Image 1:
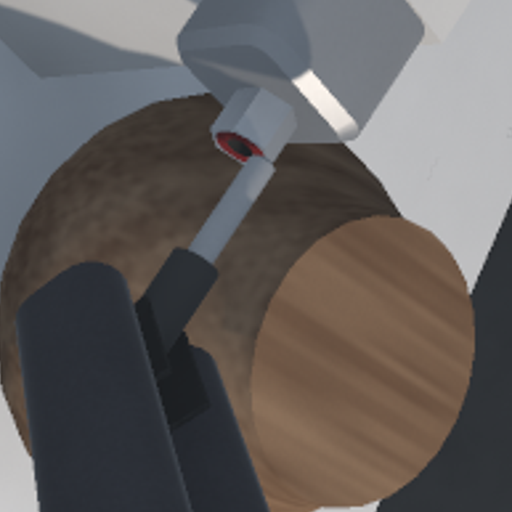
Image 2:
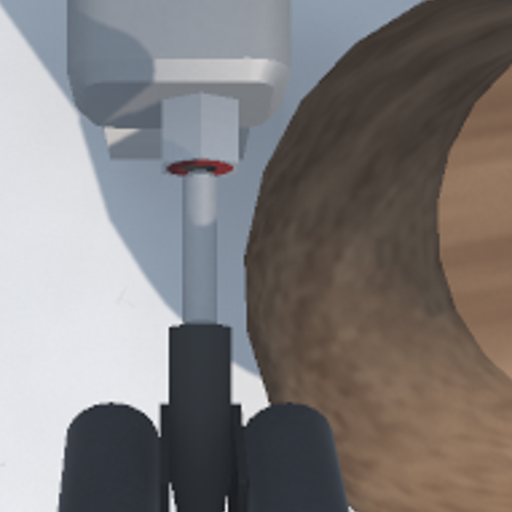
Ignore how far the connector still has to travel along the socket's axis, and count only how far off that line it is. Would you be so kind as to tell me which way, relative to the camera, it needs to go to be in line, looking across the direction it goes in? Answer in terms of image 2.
Away from the camera
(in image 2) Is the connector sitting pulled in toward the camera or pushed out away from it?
Pulled in toward the camera, 7 mm.
